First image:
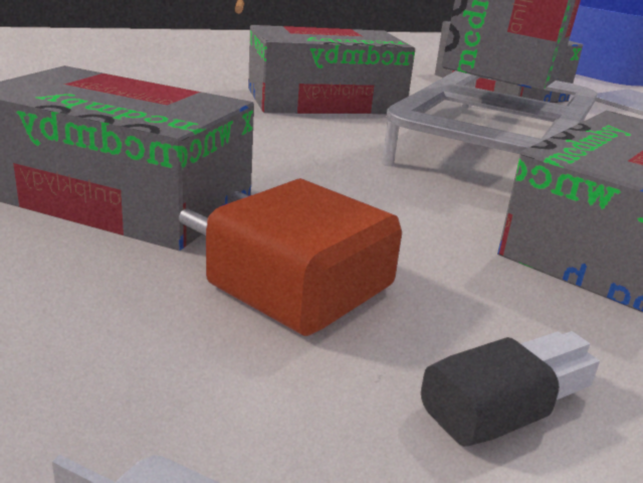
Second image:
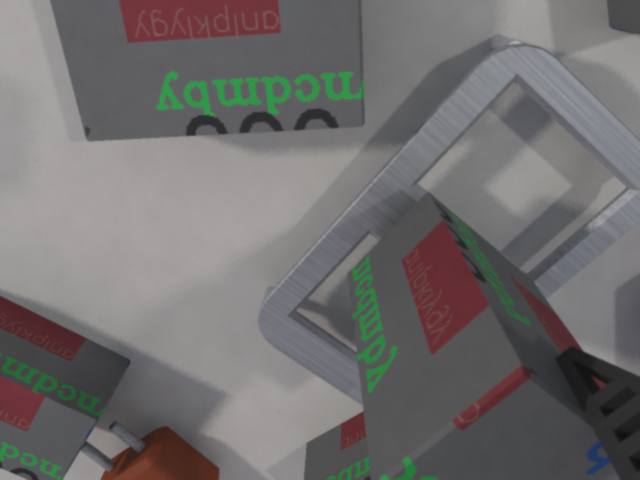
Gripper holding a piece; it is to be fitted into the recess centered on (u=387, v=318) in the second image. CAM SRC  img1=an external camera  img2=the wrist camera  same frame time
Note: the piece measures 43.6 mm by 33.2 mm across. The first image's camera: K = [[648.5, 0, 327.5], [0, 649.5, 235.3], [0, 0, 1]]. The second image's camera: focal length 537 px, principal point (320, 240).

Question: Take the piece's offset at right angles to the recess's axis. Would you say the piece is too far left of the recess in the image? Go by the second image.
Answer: No
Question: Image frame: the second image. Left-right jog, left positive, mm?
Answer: 18.7 mm
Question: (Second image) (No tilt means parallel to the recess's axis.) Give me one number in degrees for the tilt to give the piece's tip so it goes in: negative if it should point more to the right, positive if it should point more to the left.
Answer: -3°
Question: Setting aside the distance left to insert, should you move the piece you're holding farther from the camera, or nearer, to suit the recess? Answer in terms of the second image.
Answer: Farther
